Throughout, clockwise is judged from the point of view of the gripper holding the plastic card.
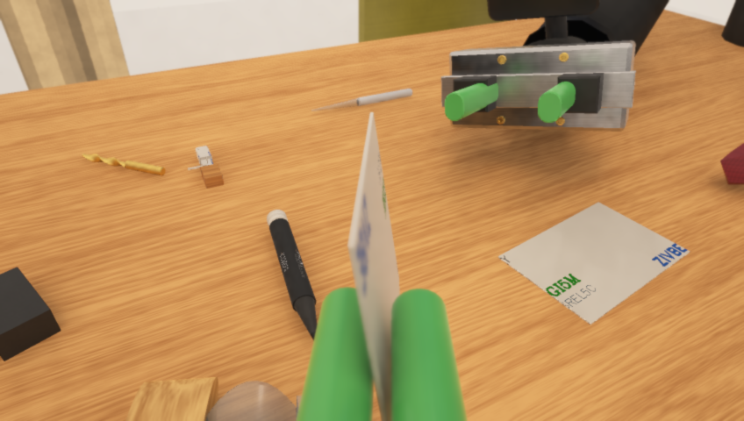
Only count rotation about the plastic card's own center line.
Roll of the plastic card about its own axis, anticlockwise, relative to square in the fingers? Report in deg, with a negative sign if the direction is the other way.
9
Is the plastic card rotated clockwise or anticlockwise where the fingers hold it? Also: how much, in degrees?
9° anticlockwise
